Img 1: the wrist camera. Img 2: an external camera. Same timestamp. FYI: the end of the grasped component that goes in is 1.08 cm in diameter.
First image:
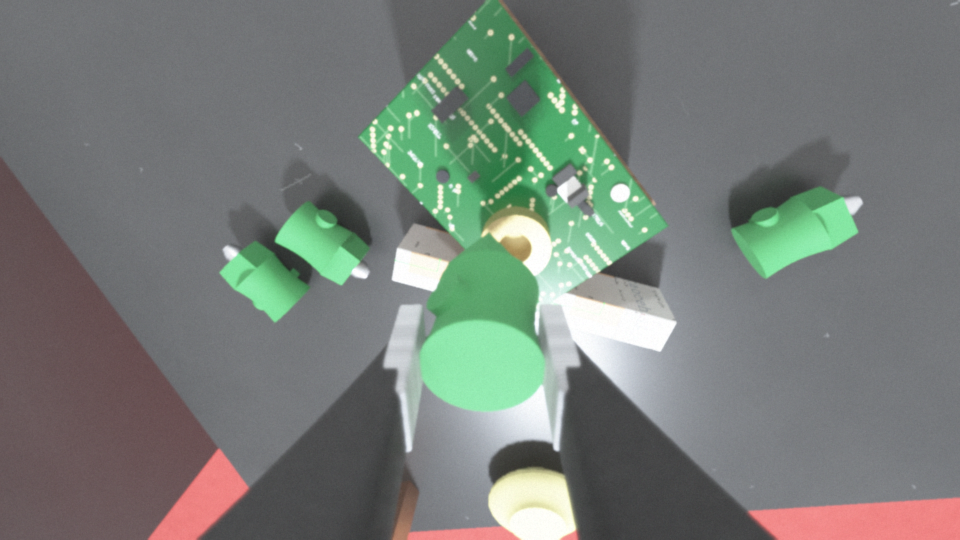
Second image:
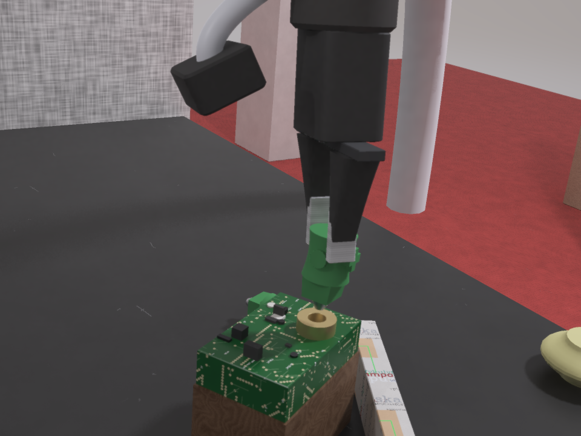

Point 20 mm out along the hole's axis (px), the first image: (512, 275)
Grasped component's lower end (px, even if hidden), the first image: (491, 255)
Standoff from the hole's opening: 11.0 mm
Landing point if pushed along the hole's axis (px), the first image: (494, 242)
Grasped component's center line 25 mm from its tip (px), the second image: (326, 271)
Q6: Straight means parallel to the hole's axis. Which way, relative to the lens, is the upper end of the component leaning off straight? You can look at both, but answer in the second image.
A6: Away from the lens
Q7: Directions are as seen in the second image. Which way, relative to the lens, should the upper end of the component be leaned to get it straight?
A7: Toward the lens
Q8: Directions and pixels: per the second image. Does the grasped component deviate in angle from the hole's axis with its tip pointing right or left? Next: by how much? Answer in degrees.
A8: Left, 4 degrees
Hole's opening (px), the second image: (317, 317)
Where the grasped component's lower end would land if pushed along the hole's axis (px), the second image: (317, 323)
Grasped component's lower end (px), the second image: (319, 308)
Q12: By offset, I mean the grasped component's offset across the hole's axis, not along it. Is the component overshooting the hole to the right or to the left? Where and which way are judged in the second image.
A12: right
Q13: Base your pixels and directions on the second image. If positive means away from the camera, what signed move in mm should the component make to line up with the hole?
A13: +7.8 mm
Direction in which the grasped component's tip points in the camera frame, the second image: [-0.16, 0.94, 0.30]
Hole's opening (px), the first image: (514, 249)
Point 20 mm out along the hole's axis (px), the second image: (320, 289)
